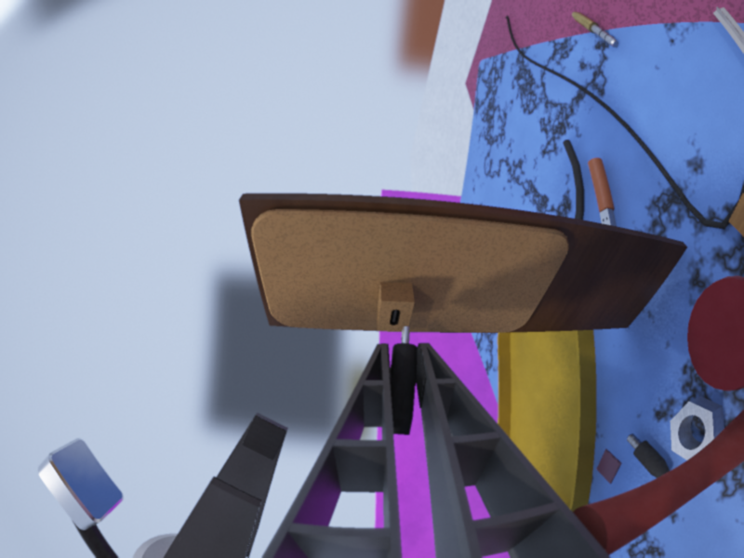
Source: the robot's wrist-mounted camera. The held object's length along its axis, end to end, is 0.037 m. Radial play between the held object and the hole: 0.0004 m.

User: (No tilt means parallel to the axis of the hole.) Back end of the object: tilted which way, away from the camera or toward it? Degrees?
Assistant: Away from the camera, 17°
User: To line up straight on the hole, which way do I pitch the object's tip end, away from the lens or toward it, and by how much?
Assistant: Away from the lens, 17°
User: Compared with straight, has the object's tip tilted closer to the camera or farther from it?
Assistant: Closer to the camera.
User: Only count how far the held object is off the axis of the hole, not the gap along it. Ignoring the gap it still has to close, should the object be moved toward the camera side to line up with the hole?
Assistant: Yes
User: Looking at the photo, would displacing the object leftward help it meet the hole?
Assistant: Yes
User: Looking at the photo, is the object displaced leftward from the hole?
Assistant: No
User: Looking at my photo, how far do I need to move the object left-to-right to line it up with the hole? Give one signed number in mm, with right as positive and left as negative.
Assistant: -3.6 mm
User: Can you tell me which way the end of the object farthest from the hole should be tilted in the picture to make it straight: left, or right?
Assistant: Right
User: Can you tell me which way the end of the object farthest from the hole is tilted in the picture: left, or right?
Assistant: Left
